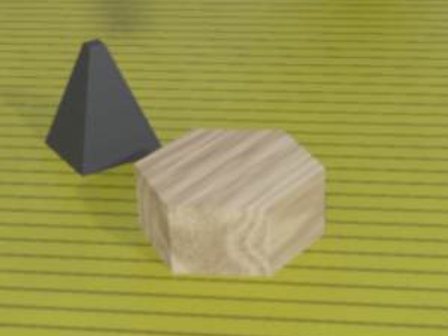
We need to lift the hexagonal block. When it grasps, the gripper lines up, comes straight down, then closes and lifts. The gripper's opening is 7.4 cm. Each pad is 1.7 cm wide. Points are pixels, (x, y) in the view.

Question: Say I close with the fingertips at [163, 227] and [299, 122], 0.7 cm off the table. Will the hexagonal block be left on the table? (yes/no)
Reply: yes
